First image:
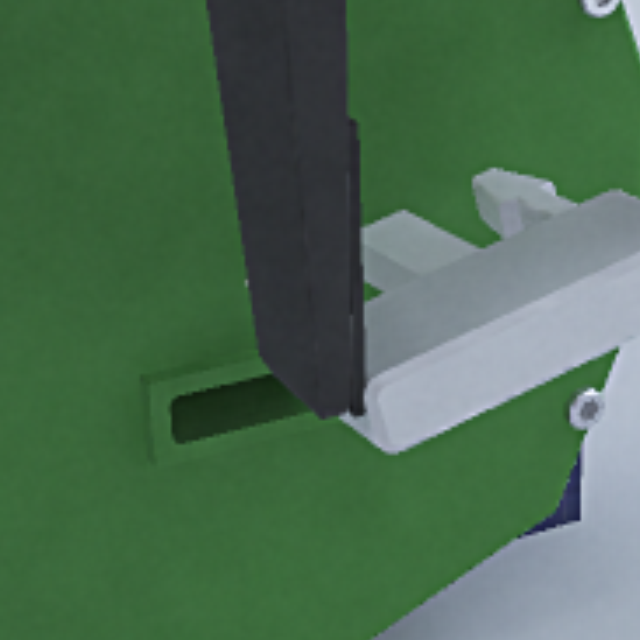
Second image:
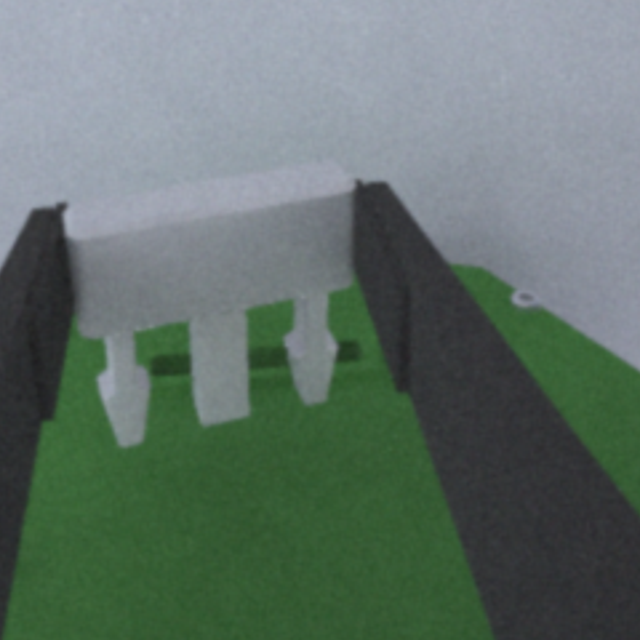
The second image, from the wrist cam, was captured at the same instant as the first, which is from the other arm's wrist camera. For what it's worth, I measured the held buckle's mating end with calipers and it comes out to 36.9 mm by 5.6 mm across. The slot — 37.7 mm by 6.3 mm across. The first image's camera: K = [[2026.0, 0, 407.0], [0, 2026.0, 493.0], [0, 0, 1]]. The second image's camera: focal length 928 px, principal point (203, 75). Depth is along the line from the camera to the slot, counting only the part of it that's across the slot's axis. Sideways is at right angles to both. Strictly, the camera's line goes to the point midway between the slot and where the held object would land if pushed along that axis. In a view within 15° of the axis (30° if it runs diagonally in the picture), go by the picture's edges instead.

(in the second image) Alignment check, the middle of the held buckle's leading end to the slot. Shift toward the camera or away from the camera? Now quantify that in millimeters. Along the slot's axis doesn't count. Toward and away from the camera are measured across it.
18.6 mm away
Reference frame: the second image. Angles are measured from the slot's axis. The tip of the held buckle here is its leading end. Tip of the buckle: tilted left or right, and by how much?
Left by 2°
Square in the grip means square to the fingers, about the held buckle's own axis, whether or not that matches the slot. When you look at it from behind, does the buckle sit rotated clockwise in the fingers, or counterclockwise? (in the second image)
counterclockwise
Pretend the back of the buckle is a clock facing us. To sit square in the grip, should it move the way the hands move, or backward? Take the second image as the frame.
It should move the way the hands move, 12°.
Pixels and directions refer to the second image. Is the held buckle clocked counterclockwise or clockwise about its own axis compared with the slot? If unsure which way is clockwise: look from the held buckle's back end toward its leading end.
Counterclockwise
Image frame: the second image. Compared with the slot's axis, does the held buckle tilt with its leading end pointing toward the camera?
No
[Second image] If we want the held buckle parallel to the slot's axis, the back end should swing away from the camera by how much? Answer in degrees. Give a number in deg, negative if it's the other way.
6
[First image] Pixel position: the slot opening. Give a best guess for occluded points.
(317, 386)
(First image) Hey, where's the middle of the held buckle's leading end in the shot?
(380, 243)
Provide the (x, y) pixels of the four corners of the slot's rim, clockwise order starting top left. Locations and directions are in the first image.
(169, 398), (455, 329), (455, 375), (173, 446)
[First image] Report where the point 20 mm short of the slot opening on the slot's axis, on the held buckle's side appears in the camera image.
(394, 456)
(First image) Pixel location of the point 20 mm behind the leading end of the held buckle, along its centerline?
(460, 287)
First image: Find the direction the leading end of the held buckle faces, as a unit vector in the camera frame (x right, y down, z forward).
[-0.44, -0.34, 0.83]
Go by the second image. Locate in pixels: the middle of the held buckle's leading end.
(221, 410)
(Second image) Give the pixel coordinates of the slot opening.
(256, 358)
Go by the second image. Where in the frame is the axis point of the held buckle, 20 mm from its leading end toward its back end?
(216, 308)
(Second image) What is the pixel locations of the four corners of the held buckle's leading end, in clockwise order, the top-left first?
(114, 420), (314, 376), (327, 400), (120, 447)
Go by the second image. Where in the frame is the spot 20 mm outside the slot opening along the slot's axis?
(250, 258)
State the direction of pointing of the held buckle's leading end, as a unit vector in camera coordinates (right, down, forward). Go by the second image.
[0.04, 0.91, 0.42]
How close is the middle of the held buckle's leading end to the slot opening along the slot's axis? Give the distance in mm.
4.0 mm
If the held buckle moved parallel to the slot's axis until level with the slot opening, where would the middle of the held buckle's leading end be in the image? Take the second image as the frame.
(223, 431)
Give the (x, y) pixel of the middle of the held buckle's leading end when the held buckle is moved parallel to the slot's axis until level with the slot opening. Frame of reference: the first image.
(364, 231)
